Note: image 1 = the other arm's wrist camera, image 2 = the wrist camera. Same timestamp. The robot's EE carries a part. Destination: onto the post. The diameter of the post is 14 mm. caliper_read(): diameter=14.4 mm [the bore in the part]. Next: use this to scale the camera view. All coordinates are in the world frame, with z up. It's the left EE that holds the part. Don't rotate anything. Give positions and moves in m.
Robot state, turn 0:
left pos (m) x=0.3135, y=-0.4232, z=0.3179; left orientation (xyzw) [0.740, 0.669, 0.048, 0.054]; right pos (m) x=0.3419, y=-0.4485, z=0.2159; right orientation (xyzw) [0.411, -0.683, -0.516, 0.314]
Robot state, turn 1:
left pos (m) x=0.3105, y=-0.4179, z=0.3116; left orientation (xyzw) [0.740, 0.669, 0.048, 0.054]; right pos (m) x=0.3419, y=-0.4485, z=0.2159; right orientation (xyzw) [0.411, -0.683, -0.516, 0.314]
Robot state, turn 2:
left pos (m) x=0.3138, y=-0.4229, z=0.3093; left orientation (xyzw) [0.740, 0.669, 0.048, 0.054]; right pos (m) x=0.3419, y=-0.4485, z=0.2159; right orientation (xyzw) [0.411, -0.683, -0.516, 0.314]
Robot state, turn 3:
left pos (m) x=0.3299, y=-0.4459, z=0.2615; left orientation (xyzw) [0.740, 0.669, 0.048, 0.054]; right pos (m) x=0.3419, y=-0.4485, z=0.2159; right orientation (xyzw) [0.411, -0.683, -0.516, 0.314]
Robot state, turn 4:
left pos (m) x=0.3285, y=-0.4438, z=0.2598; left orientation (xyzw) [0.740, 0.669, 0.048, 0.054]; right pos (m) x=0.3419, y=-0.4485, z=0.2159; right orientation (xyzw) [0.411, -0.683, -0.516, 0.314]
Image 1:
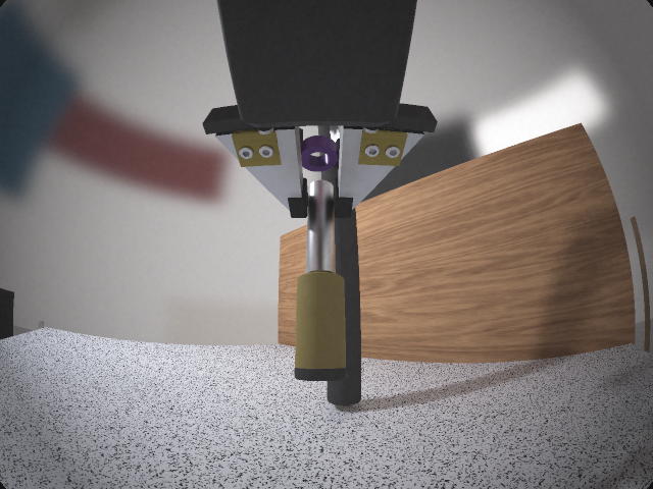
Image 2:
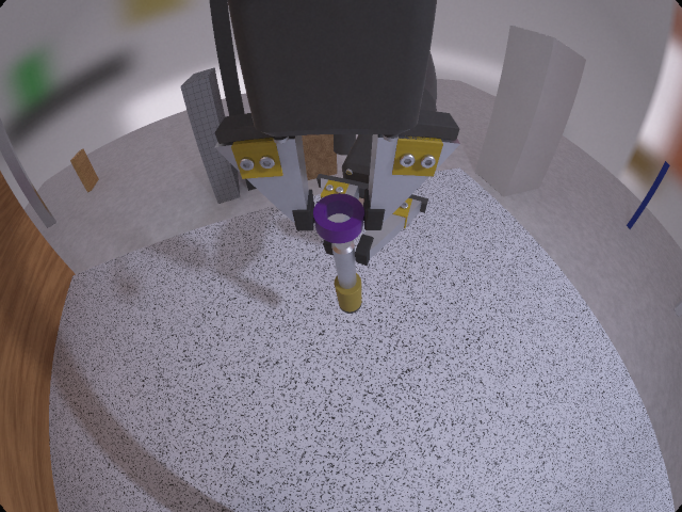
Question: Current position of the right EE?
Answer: x=0.3419, y=-0.4485, z=0.2159

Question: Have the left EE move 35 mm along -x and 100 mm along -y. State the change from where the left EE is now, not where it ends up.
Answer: x=-0.0350, y=-0.1000, z=0.0000
